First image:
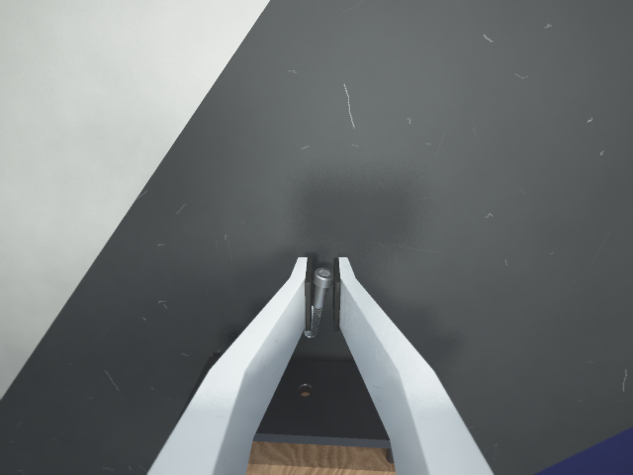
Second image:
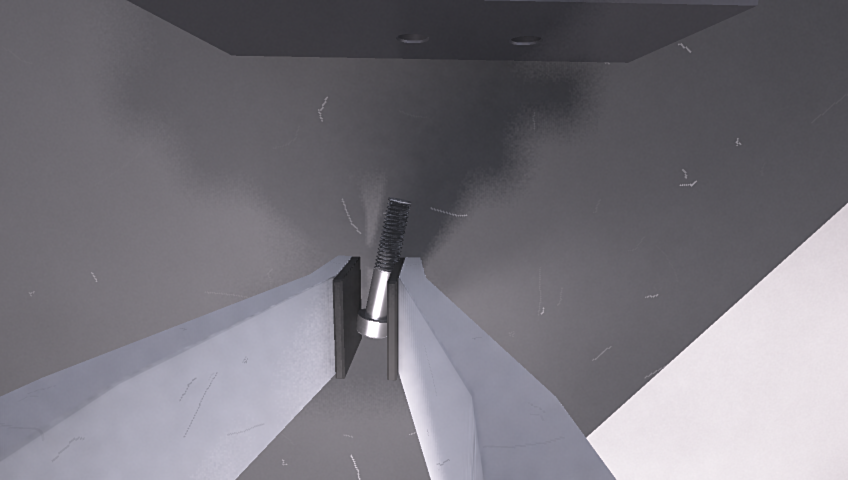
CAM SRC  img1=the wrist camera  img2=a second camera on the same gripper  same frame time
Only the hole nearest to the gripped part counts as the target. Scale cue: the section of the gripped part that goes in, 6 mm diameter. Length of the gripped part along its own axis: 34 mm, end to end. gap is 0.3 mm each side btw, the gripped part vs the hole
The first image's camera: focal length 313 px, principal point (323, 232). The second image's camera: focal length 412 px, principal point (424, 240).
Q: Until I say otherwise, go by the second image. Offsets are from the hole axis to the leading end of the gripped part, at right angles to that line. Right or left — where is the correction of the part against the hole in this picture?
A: Right
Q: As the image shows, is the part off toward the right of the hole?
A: No
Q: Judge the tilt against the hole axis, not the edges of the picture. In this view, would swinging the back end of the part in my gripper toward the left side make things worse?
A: Yes
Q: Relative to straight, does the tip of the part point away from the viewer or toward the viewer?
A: away
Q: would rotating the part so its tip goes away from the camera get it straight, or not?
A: no
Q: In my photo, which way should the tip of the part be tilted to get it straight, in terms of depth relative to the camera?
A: Toward the camera
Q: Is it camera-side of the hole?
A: No.
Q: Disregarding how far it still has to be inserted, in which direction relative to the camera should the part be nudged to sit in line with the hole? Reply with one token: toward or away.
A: toward
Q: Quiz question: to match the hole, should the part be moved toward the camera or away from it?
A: Toward it
